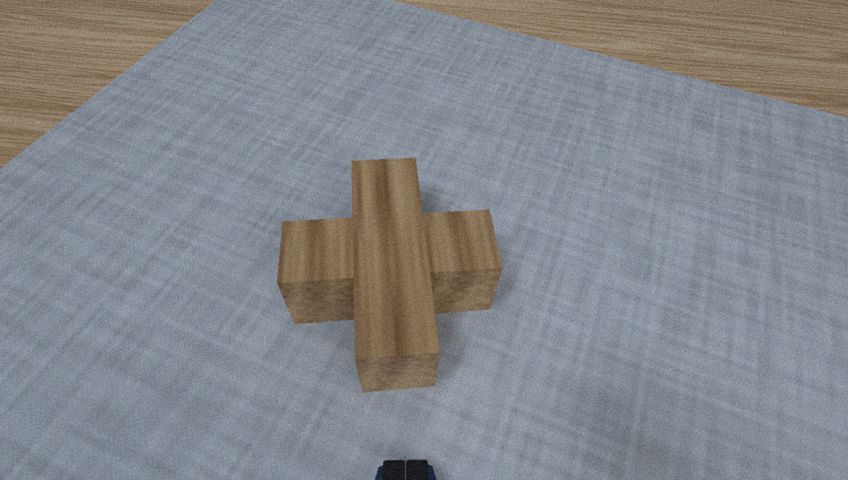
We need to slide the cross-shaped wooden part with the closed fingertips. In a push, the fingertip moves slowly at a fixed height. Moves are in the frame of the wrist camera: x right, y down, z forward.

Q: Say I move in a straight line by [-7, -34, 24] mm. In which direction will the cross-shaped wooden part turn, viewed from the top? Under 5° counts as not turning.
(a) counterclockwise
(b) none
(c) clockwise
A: b
